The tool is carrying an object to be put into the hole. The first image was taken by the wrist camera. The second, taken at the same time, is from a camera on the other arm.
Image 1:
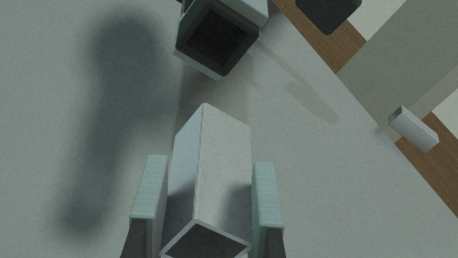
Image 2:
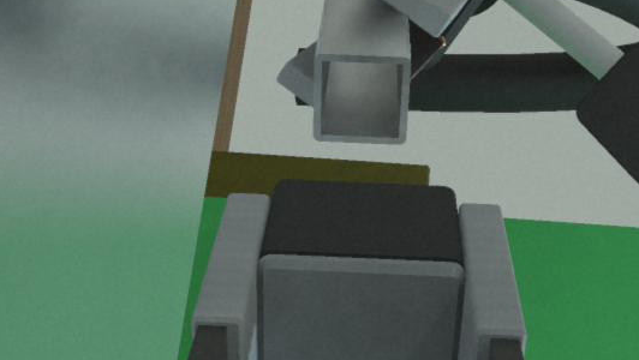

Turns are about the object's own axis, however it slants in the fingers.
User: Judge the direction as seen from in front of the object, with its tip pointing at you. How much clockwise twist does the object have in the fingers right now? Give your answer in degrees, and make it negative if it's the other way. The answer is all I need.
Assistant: -31
